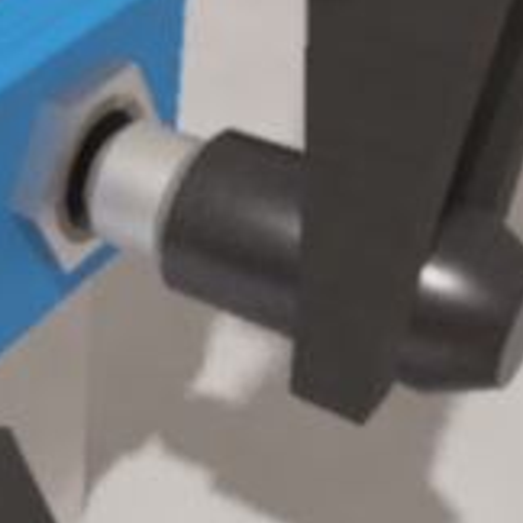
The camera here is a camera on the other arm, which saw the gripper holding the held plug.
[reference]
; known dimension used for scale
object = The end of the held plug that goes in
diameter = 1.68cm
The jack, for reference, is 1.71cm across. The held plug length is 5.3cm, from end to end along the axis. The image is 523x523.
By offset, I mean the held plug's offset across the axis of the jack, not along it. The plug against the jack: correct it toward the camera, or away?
away
